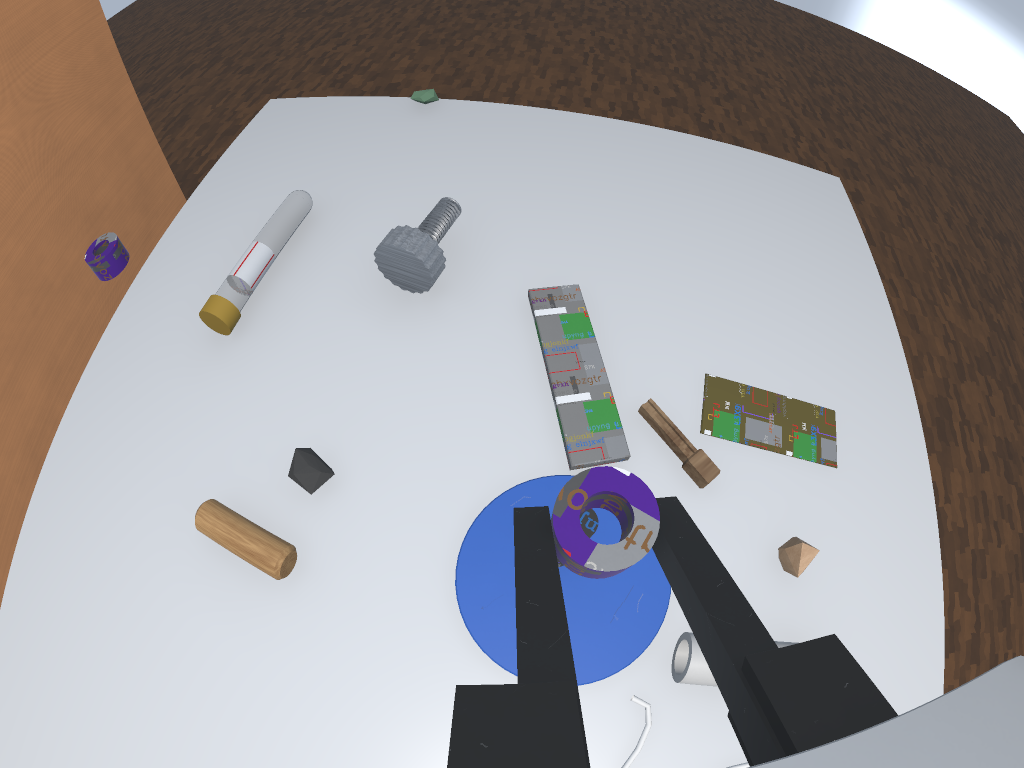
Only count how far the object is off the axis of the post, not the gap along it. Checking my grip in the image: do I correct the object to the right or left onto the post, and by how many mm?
Left, 4.8 mm
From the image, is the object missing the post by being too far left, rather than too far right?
No
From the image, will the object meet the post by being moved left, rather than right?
Yes
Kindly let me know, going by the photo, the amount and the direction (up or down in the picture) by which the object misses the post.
Down, 3.9 mm
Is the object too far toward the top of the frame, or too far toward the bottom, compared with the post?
Too far toward the bottom
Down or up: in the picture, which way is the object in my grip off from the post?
down
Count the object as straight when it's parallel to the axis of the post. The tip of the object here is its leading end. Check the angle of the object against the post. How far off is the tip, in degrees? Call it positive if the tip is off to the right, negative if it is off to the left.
+4°
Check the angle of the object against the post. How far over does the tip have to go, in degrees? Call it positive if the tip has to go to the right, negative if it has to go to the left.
-4°
